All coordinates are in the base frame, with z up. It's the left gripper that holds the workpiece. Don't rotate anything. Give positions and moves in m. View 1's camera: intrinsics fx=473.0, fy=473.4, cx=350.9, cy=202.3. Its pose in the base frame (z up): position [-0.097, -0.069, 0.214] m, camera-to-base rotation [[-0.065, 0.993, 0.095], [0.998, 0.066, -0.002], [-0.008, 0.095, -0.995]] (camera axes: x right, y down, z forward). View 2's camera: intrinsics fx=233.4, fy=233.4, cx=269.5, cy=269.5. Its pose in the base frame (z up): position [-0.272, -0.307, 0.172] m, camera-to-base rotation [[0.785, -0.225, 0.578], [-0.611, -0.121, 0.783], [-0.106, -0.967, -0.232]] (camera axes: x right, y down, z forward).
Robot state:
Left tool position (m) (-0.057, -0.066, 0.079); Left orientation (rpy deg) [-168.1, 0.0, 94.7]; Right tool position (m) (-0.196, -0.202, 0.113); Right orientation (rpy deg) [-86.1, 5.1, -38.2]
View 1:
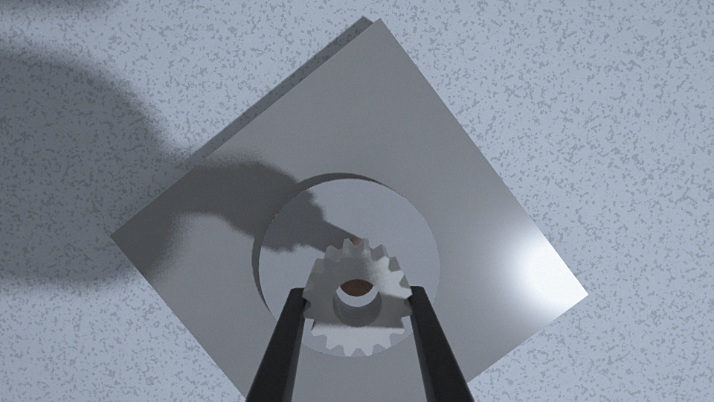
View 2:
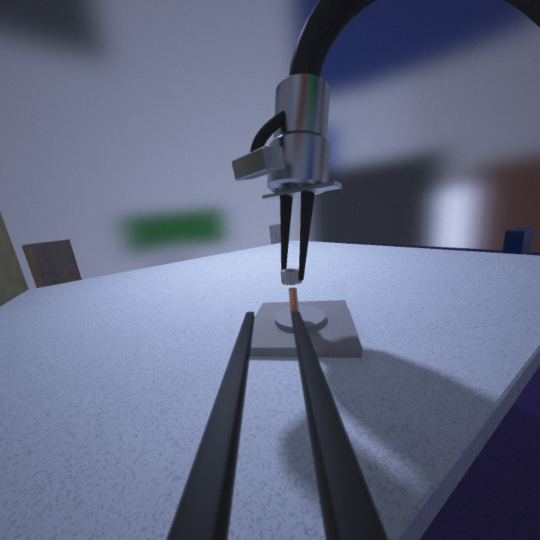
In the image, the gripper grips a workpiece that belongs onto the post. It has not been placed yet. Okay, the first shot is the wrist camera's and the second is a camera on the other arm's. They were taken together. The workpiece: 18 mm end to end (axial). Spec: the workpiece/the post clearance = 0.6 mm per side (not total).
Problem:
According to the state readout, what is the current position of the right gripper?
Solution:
(-0.196, -0.202, 0.113)

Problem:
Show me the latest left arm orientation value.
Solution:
[-168.1, 0.0, 94.7]
